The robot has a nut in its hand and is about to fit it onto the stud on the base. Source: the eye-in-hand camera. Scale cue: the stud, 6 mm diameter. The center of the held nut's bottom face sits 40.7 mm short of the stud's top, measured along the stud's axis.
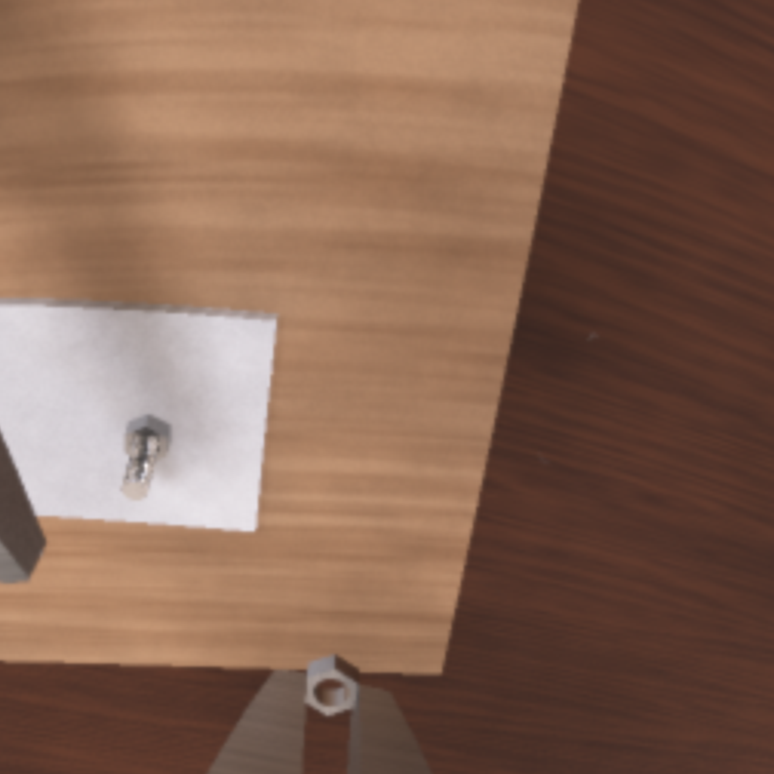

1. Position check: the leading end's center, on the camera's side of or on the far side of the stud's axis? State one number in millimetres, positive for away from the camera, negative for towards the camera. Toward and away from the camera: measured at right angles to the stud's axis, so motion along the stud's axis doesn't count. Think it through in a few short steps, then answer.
Leading end at (331, 676), stud at (134, 491)
Gap along the axis ≈ 40.7 mm
Pushed straight on, it lands at (335, 525)
Its miss has a component of 10.4 px away from the camera
Scale that way ≈ 3.33 px/mm
Offset = 10.4 / 3.33 = 3.1 mm
Final answer: +3.1

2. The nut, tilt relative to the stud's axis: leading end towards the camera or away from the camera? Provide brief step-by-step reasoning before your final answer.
If it were straight, the nut would be seen about 54° from end-on
It's seen about 37° from end-on
Its tail end leans 54 - 37 = 17° towards the camera, so its leading end points away from the camera
Final answer: Away

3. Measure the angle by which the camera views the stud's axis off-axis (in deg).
44°

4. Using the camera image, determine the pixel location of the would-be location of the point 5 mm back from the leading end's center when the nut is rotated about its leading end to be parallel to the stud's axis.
(331, 697)

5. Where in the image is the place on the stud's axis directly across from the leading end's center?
(101, 641)
